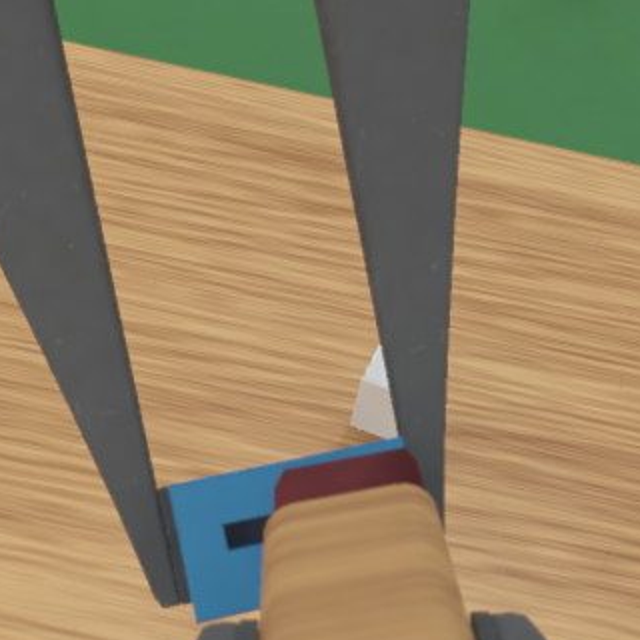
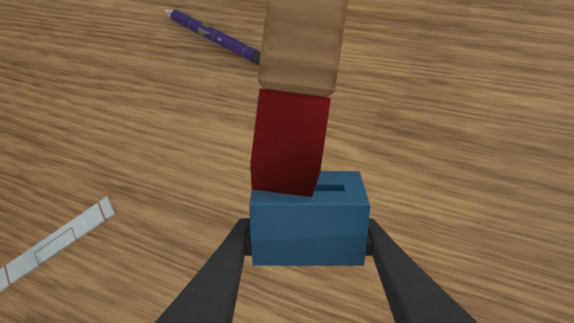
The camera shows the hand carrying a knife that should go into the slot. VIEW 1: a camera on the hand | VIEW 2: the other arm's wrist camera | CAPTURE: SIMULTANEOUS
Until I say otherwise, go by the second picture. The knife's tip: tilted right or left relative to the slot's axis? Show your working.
Tip at [281, 193]
50 mm back along its center line: [303, 31]
If it were straight, that would be at [280, 28]
The difference has a component of 22.8 px right
At about 3.57 px/mm, that's 22.8 / 3.57 = 6.4 mm
Its tail end leans asin(6.4 / 50) = 7° that way, so its tip points left
Answer: Left
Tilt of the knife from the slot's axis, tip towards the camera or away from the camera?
Towards
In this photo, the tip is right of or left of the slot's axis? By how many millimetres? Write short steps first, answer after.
Tip at [281, 193], slot at [307, 187]
Gap along the axis ≈ 2.7 mm
Pushed straight in, it lands at [282, 200]
Its miss has a component of 25.0 px left
Scale that way ≈ 3.06 px/mm
Offset = 25.0 / 3.06 = 8.2 mm
Answer: Left, 8.2 mm
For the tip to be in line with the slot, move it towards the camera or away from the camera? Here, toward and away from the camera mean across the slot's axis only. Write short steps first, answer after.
Tip at [281, 193], slot at [307, 187]
Gap along the axis ≈ 2.7 mm
Pushed straight in, it lands at [282, 200]
Its miss has a component of 13.1 px towards the camera
Scale that way ≈ 1.6 px/mm
Offset = 13.1 / 1.6 = 8.2 mm
Answer: Away
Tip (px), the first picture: [344, 460]
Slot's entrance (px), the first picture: [302, 521]
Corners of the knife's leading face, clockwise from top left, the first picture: [284, 469], [402, 447], [403, 451], [285, 473]
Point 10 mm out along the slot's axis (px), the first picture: [307, 521]
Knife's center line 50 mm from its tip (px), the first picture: [359, 592]
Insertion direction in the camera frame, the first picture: [-0.08, 0.05, 1.00]
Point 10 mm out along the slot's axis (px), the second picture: [307, 161]
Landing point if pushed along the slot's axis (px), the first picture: [342, 460]
